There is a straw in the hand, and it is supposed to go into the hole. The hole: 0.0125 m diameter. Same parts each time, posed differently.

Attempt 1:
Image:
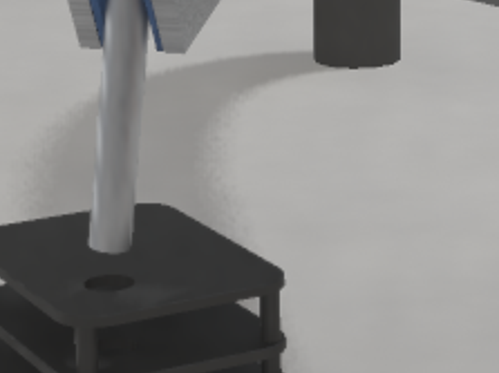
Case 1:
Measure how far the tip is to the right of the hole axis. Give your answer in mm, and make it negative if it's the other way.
0.5
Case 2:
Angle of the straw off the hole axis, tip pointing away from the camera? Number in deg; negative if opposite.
3
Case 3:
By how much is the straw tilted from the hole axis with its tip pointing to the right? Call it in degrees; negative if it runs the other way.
-7
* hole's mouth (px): (109, 283)
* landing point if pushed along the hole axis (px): (111, 284)

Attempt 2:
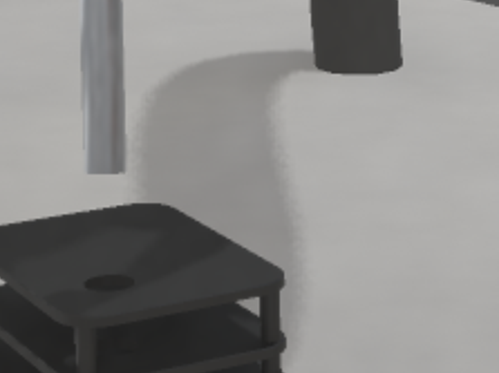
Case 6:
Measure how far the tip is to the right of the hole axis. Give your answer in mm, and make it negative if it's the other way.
0.3
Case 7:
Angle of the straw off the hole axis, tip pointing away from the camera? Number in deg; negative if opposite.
-8
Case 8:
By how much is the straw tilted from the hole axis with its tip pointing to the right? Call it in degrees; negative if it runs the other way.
-1
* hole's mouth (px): (109, 283)
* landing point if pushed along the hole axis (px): (110, 274)

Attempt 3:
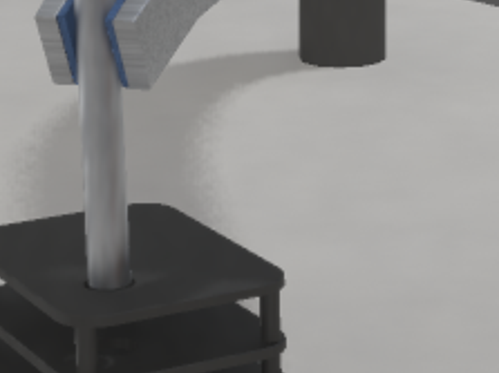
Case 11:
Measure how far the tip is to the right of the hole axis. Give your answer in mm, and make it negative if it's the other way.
0.0
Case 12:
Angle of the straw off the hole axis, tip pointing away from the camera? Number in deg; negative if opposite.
0
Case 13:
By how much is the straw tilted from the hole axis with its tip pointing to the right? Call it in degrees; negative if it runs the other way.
0
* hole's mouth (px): (109, 283)
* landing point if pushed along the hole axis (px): (109, 282)

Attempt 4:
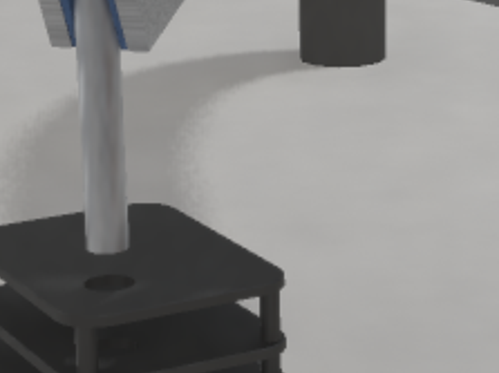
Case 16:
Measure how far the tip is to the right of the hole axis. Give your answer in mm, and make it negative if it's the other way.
0.0
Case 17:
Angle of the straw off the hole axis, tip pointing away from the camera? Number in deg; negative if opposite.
0
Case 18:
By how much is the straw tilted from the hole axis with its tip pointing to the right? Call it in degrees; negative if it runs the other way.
0
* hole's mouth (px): (109, 283)
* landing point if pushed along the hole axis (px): (109, 283)

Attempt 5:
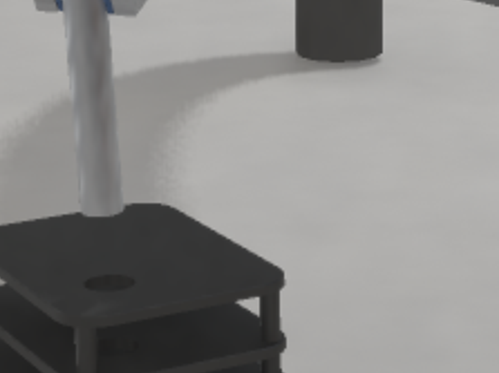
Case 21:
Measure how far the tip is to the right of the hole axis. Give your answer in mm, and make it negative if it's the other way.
-0.8
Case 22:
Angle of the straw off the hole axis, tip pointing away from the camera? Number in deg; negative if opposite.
4
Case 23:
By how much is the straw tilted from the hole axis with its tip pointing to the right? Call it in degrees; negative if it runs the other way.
2
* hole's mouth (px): (109, 283)
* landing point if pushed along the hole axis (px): (106, 285)
